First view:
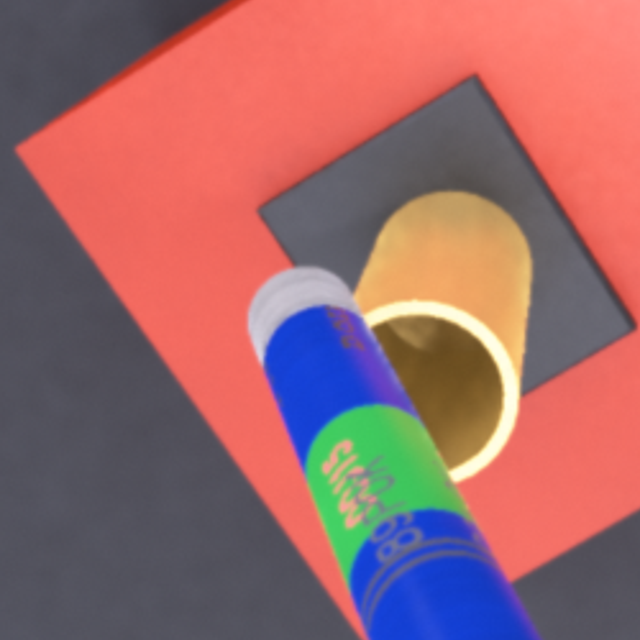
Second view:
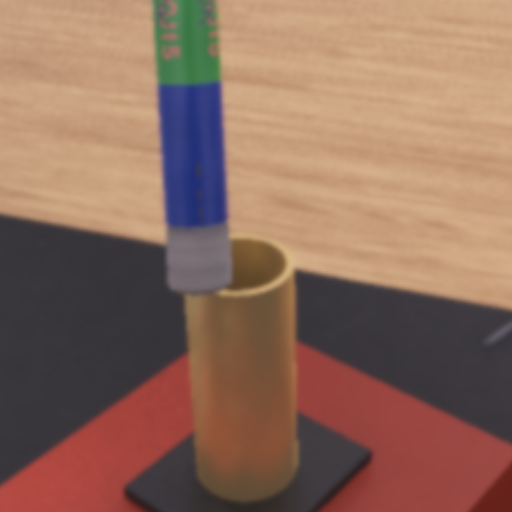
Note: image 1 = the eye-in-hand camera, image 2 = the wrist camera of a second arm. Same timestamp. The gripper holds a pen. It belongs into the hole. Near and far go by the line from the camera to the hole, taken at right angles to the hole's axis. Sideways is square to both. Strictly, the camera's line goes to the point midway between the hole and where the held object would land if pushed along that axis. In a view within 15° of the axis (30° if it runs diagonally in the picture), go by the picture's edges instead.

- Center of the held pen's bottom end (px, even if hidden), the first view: (300, 314)
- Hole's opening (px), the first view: (419, 395)
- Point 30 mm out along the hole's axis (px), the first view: (387, 519)
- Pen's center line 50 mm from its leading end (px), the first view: (417, 566)
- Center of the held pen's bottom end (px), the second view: (200, 288)
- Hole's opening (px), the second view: (238, 263)
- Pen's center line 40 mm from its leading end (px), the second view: (186, 37)
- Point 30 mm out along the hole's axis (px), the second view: (232, 105)
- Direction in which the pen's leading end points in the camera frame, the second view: [0.04, 0.99, 0.15]
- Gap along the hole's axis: 4.0 mm
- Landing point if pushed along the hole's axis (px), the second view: (201, 308)
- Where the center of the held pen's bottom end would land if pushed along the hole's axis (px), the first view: (306, 302)

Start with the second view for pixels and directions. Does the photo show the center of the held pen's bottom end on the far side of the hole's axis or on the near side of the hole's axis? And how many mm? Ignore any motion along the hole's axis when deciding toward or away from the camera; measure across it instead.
Near side, 12.6 mm

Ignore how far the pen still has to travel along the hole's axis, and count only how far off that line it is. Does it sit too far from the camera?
No.

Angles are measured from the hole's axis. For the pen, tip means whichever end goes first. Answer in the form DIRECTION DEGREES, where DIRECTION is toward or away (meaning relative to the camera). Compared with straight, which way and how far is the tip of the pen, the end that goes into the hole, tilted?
toward 18

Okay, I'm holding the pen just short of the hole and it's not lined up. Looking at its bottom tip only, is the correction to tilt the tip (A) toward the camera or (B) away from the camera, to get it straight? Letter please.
B

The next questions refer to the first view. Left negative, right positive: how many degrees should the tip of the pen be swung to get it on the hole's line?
18°

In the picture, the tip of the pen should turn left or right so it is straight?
right

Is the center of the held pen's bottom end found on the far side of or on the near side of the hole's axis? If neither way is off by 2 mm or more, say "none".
Near side
